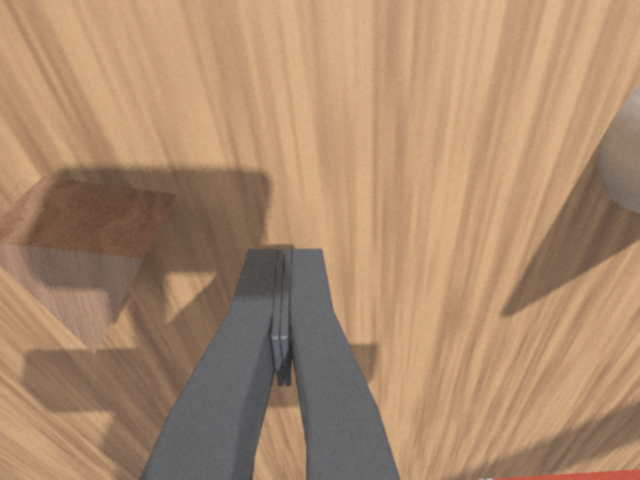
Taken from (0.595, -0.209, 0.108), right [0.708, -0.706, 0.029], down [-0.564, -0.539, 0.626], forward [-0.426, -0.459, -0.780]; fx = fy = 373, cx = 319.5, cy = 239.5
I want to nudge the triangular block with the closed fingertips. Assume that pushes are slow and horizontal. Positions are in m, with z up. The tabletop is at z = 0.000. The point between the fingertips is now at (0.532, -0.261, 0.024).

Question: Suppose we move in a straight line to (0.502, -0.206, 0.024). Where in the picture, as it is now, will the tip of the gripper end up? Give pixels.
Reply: (63, 232)

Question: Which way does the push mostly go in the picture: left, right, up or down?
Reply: left

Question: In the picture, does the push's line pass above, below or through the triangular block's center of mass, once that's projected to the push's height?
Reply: Above it

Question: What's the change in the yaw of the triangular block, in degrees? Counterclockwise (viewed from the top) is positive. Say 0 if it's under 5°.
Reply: 64

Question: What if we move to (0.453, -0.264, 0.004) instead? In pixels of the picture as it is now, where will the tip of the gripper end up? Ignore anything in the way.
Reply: (174, 339)

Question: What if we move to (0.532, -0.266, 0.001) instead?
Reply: (298, 236)

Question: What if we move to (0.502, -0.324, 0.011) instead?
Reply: (348, 360)

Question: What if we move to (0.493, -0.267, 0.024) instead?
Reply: (227, 340)

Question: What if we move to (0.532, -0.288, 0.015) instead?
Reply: (342, 293)

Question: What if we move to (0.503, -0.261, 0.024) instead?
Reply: (231, 318)
